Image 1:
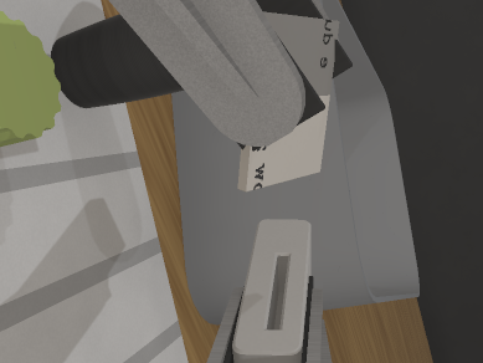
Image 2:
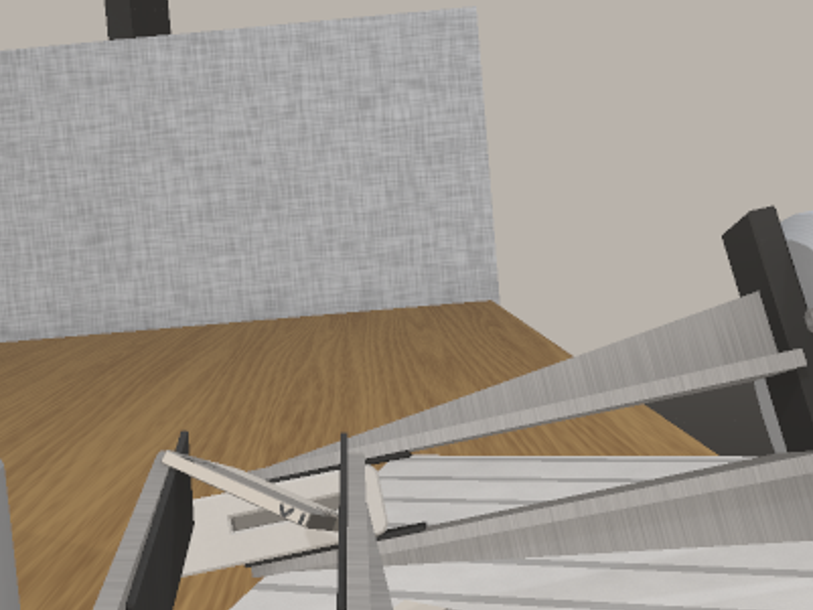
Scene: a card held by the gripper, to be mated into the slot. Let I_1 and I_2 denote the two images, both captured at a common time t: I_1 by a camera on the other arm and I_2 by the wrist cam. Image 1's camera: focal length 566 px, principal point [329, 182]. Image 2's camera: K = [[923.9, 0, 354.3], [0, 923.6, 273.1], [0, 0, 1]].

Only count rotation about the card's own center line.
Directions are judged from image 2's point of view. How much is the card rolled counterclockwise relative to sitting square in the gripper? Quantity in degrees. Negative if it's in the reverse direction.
-22

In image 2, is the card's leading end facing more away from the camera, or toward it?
away

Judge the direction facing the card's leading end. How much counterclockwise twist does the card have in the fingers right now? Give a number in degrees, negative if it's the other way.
22
